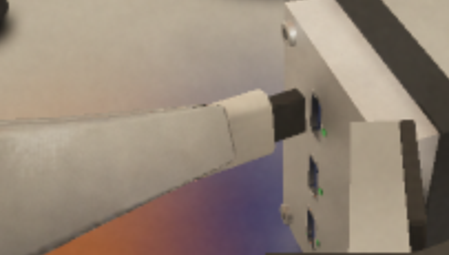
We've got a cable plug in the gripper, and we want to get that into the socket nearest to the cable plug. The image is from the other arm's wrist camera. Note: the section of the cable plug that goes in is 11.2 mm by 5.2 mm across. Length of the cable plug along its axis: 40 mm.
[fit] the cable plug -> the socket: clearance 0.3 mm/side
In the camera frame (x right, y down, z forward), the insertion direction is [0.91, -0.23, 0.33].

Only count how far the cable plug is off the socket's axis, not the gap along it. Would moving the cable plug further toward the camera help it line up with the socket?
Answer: Yes
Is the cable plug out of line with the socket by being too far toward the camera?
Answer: No
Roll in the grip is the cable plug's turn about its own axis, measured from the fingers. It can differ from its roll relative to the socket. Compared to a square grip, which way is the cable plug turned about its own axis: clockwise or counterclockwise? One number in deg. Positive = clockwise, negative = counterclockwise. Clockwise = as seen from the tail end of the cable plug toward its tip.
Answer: 32
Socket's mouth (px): (316, 118)
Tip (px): (301, 110)
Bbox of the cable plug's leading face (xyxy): [295, 86, 306, 133]
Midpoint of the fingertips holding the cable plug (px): (220, 129)
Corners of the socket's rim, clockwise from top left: (312, 92), (321, 106), (319, 143), (310, 129)
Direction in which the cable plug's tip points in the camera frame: [0.87, -0.32, 0.39]
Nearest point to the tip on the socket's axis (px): (309, 119)
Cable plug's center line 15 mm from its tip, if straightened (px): (244, 123)
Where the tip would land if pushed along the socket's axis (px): (308, 108)
